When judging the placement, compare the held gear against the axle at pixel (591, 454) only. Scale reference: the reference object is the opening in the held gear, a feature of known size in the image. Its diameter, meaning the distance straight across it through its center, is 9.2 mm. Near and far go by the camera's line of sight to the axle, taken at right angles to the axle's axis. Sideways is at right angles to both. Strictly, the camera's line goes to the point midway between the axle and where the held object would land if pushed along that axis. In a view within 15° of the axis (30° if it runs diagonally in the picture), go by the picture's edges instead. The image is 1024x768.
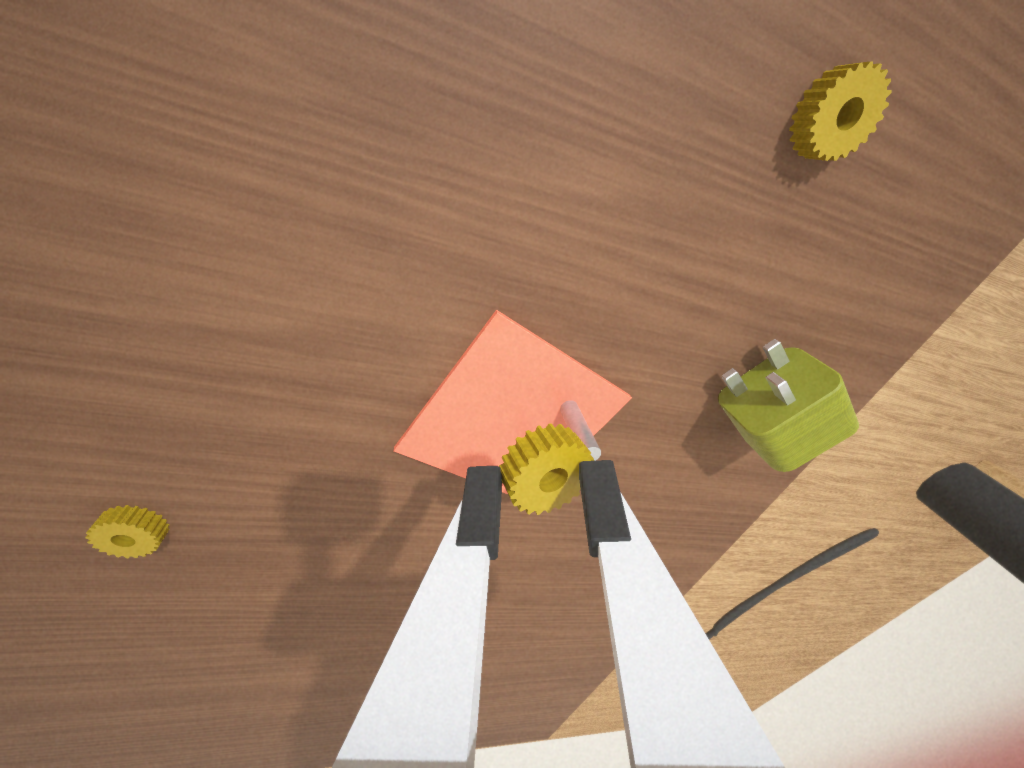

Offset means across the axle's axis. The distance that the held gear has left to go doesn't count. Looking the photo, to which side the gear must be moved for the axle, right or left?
Right
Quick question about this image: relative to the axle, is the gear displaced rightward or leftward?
It's displaced leftward.
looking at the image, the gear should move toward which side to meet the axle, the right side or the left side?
the right side
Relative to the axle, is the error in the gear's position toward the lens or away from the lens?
Toward the lens
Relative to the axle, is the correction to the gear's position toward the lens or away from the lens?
Away from the lens
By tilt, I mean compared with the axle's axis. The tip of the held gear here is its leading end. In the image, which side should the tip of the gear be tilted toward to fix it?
Right
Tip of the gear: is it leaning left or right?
Left.
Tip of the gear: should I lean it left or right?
Right.
